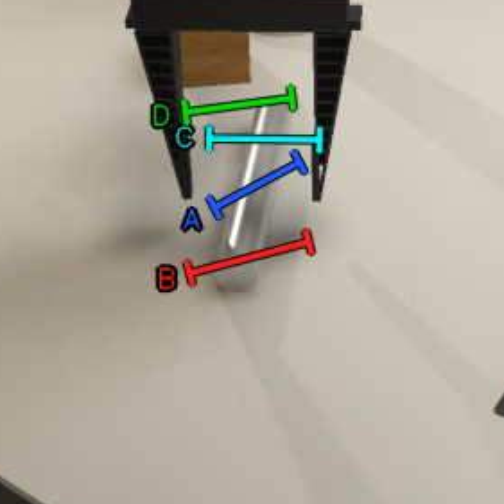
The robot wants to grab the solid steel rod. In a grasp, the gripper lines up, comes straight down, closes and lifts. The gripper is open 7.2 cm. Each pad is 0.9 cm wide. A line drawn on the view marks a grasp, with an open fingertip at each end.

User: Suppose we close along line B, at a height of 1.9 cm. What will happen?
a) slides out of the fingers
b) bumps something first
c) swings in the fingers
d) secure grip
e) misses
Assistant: a
